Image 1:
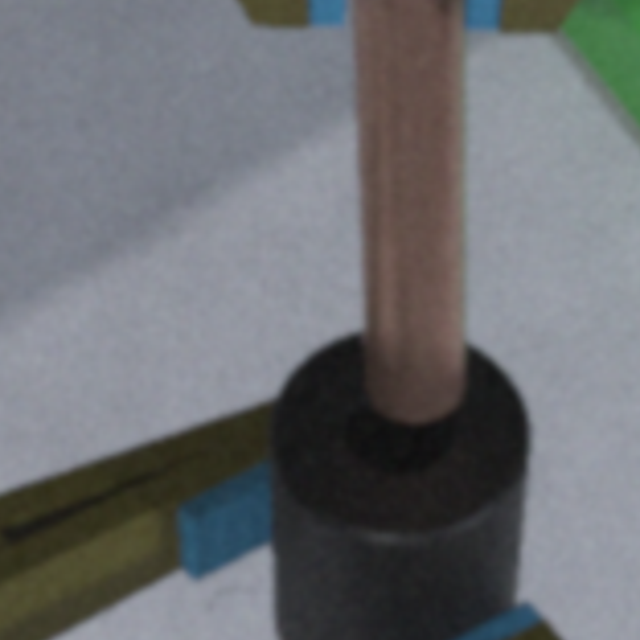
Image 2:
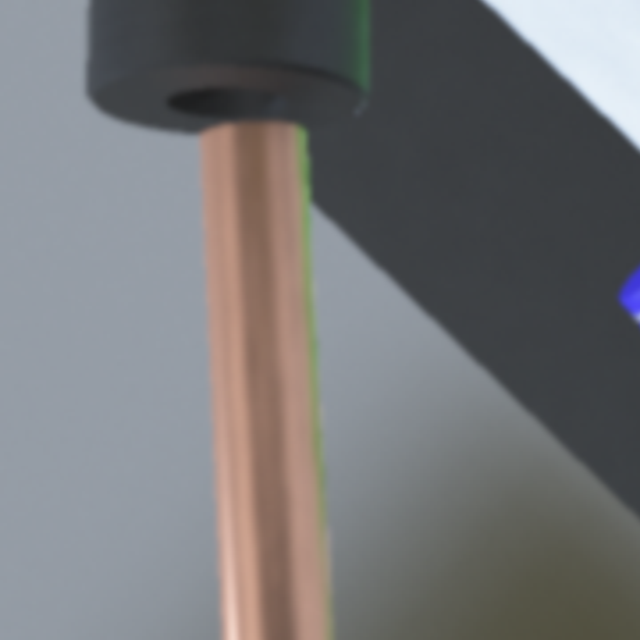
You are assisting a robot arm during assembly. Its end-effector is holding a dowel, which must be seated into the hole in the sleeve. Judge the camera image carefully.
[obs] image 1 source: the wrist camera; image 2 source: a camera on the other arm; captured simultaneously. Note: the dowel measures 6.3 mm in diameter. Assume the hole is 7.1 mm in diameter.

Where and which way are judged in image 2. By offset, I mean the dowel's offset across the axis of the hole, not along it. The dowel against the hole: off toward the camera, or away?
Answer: away

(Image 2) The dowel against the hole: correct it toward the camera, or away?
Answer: toward the camera

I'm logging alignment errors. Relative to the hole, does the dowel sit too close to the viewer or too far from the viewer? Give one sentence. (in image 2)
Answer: It sits too far from the viewer.

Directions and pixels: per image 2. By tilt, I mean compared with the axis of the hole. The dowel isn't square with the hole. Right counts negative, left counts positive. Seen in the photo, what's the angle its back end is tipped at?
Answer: -4°

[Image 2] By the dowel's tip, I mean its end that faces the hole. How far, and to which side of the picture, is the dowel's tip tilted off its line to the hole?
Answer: 4° to the left

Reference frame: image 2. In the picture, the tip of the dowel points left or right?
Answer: left

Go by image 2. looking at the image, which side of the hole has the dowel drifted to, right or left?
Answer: right
